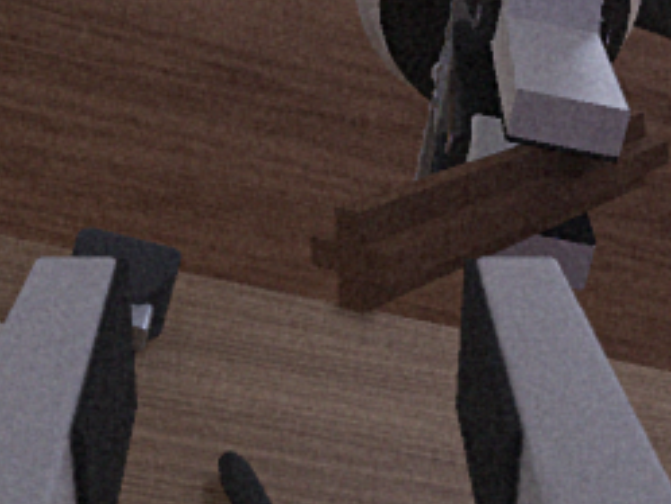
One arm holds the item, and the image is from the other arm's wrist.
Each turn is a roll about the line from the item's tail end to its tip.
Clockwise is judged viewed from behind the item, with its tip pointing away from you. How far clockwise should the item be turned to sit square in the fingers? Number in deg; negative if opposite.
-16
